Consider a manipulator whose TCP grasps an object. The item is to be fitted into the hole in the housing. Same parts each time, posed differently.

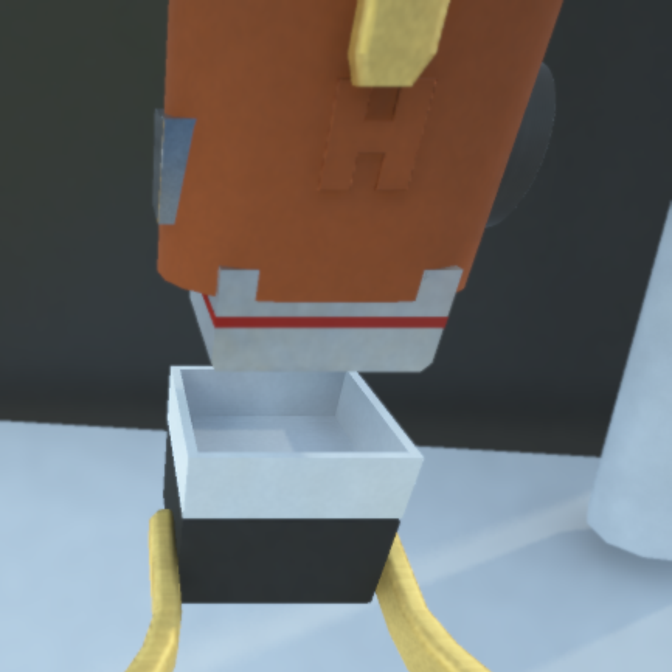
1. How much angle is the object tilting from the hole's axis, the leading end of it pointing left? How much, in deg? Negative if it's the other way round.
0

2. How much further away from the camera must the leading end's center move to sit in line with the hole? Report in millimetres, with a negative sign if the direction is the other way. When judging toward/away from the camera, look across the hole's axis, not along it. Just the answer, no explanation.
0.0

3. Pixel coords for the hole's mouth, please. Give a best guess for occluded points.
(281,406)

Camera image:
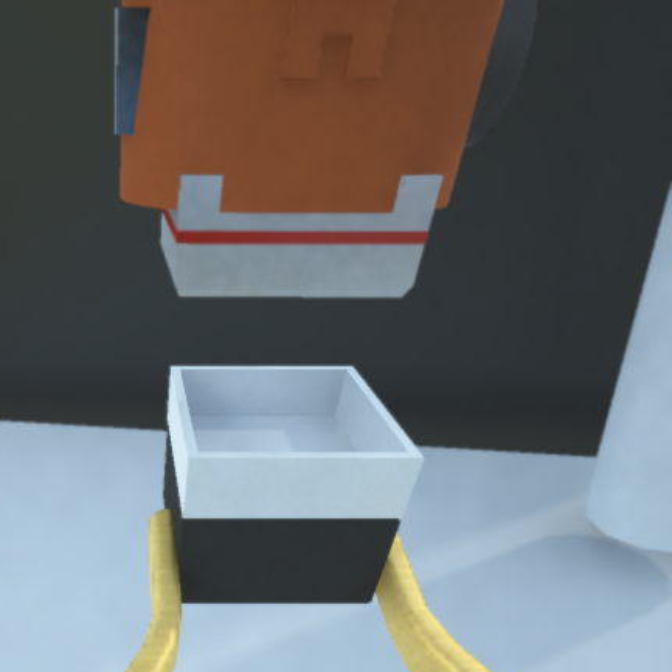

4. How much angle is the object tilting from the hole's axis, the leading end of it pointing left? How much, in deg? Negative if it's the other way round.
-1

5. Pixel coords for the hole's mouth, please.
(281,406)

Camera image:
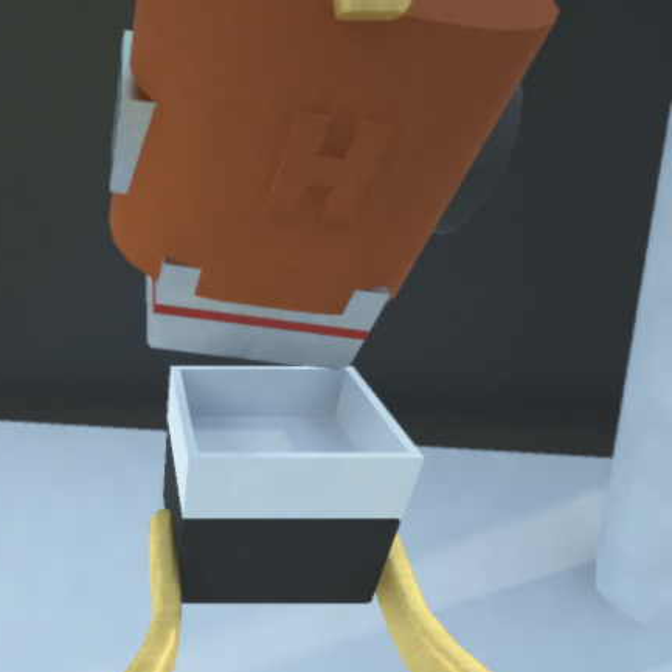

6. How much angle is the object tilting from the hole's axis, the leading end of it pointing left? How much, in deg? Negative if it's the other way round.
12

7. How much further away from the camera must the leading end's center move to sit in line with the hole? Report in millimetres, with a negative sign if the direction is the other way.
-2.6

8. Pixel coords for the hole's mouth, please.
(281,406)

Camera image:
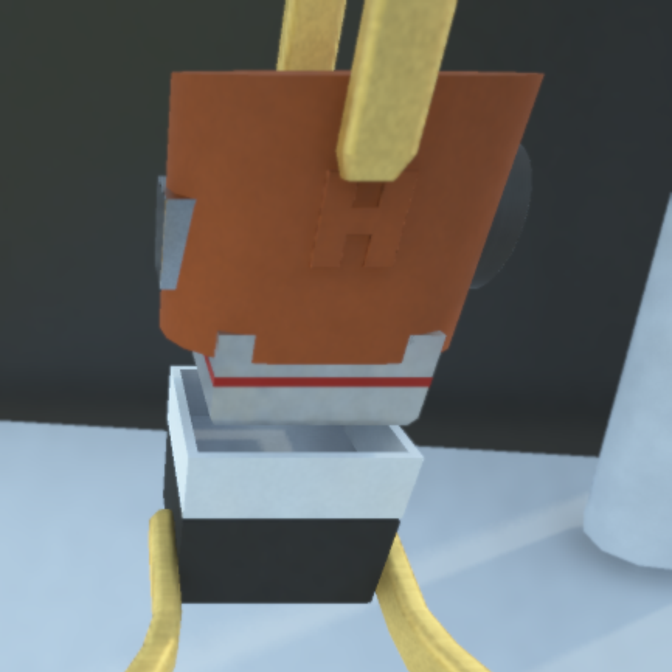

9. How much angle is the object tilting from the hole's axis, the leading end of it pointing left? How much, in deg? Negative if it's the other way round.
0

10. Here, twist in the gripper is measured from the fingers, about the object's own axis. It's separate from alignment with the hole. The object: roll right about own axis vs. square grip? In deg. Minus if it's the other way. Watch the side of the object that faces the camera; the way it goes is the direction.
0

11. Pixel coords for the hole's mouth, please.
(281,406)

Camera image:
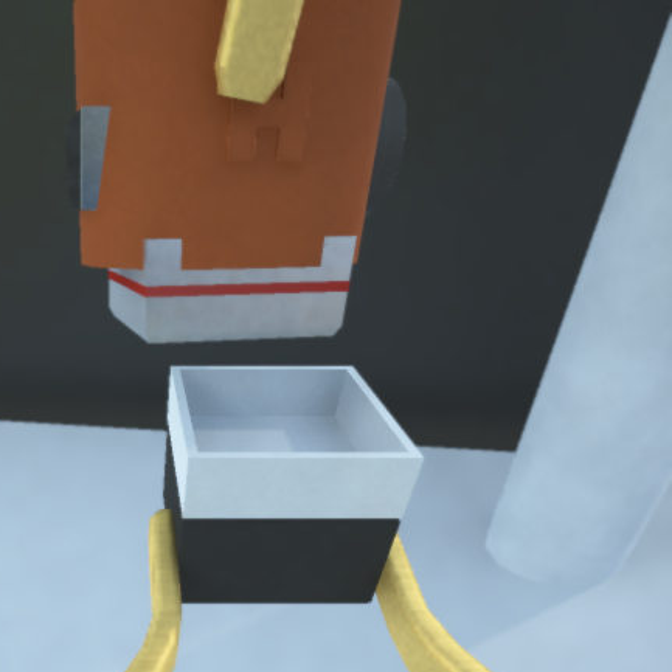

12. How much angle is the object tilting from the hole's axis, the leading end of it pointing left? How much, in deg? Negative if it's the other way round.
-3

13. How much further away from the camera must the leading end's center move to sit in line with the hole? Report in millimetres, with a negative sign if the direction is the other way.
-4.2

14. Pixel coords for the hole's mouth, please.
(281,406)

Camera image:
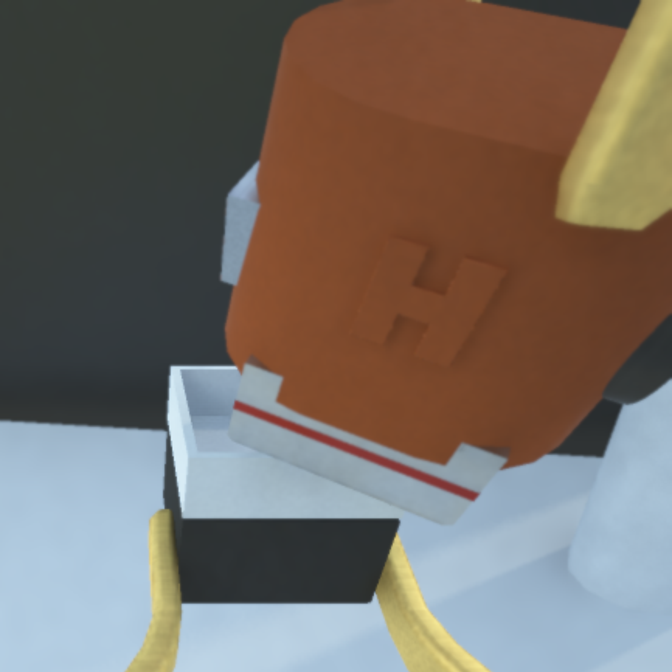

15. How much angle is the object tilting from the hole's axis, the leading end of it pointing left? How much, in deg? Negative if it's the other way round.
7

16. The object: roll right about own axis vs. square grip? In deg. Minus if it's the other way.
-29

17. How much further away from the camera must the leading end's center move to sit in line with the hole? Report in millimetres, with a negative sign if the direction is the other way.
10.0

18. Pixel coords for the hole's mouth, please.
(281,406)

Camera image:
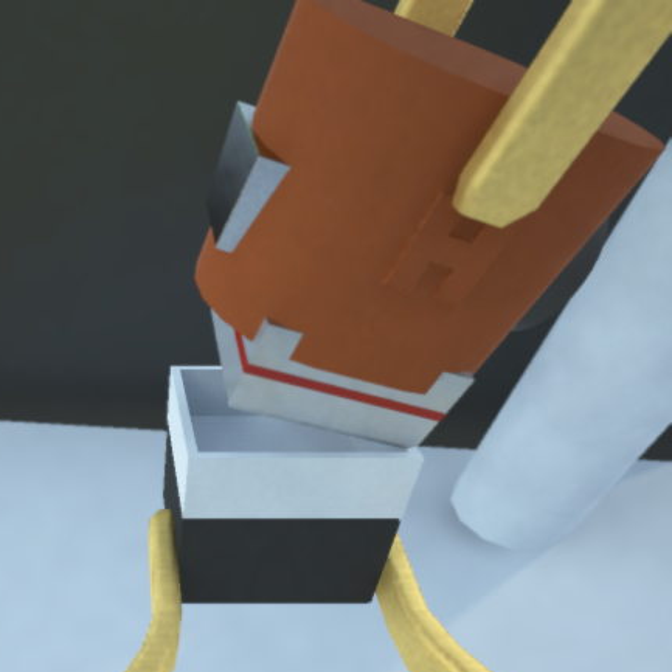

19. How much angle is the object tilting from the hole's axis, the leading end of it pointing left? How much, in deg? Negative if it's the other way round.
18

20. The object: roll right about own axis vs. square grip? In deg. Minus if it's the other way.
0

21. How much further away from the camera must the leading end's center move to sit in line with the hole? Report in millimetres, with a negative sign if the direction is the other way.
1.0

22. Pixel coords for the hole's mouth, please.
(281,406)
